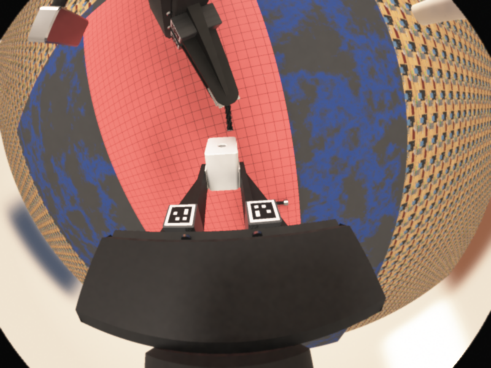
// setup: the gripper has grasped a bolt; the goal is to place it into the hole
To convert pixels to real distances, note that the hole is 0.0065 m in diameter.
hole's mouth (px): (222, 145)
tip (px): (230, 130)
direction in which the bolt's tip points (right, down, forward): [0.09, 0.92, 0.37]
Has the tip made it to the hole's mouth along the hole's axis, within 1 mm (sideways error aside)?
no
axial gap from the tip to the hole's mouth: 10 mm
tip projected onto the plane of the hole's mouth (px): (230, 141)
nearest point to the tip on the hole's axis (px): (221, 133)
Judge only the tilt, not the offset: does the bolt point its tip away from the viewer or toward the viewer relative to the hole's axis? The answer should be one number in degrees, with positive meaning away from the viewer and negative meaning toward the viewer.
-14.3
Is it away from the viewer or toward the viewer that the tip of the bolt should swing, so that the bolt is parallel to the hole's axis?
away
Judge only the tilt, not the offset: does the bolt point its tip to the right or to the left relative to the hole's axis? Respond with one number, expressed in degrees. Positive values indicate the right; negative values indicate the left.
3.2
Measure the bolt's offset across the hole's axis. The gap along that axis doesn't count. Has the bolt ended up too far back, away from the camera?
Yes
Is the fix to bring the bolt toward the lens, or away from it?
Toward the lens, 8 mm.
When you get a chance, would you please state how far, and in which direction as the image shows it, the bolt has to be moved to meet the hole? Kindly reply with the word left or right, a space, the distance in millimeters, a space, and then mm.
left 7 mm
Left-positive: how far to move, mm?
7 mm
